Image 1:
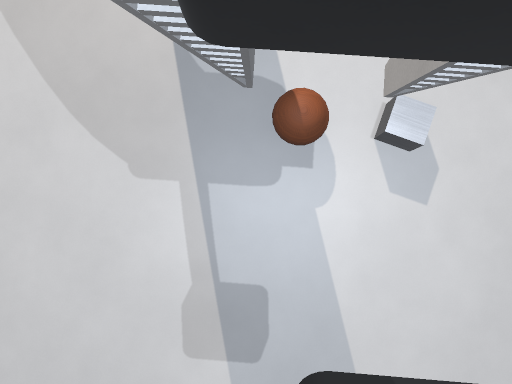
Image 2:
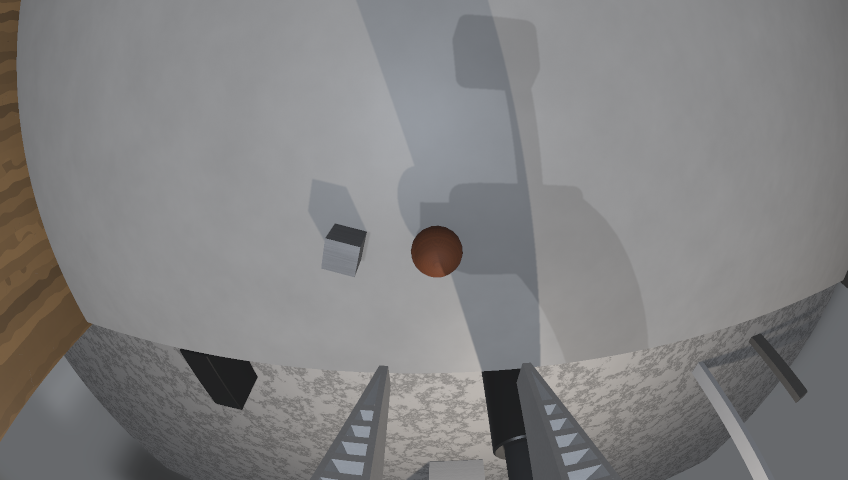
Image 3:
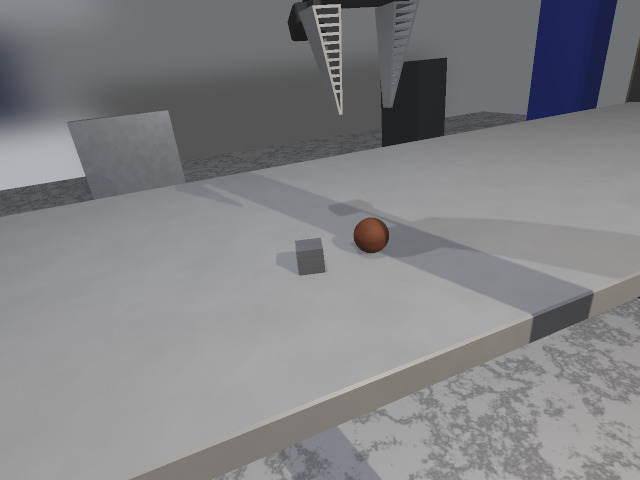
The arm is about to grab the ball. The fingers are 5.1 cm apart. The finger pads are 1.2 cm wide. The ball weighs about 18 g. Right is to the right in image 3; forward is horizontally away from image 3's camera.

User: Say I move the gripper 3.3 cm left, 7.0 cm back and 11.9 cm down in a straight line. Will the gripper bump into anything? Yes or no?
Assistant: No
